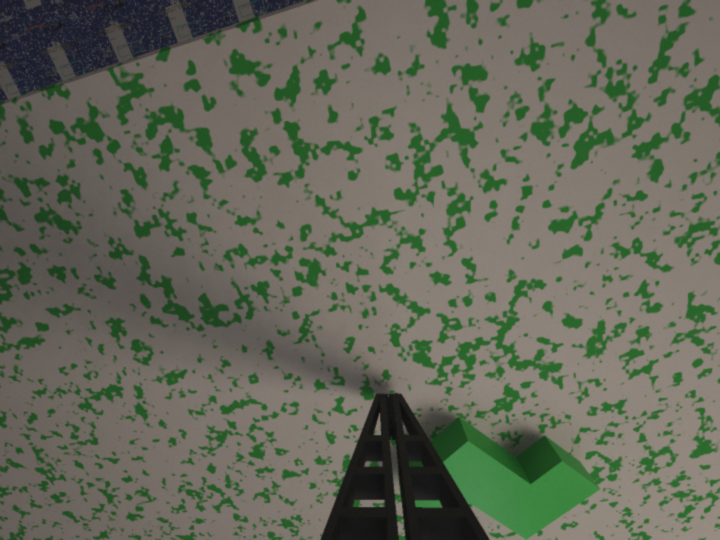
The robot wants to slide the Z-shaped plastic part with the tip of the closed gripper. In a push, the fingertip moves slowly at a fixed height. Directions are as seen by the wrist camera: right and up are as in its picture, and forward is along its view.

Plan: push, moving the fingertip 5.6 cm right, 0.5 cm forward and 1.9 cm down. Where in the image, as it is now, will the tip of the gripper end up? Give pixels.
(500, 433)

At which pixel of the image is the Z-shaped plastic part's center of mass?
(493, 479)

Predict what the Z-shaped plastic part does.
It slides, and turns clockwise by about 15° (seen from above).
